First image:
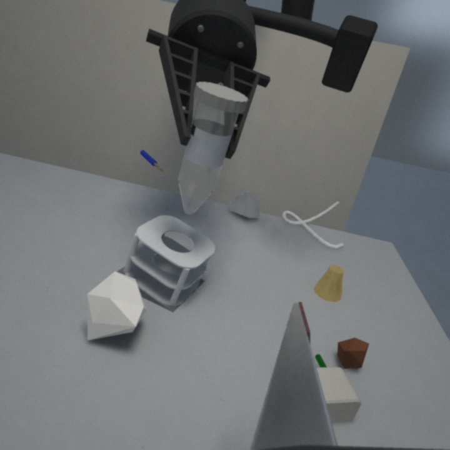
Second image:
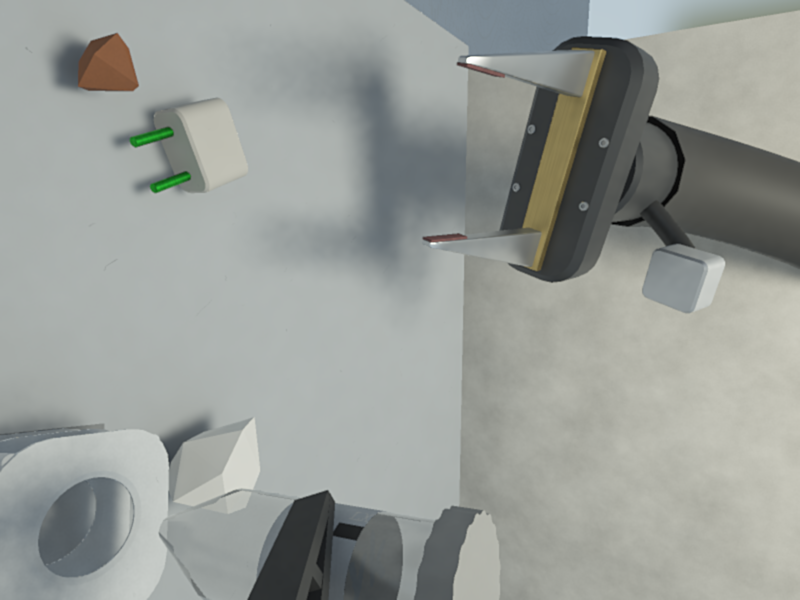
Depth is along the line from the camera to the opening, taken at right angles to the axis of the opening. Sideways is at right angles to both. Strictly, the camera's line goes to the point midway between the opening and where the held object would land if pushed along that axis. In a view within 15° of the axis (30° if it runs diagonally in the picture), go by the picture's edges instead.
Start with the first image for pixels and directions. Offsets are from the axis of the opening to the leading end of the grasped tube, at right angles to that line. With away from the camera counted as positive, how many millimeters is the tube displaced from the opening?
-4.9 mm
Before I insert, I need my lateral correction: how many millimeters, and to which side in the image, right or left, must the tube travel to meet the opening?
0.7 mm, right
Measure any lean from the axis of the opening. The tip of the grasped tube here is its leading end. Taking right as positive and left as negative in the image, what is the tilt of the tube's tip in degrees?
5°
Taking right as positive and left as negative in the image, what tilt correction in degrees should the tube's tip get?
-5°
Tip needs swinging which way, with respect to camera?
Toward the camera.
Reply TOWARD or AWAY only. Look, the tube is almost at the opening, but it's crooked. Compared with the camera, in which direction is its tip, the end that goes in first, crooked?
AWAY
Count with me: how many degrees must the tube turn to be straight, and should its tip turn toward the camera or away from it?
2 degrees, toward the camera.
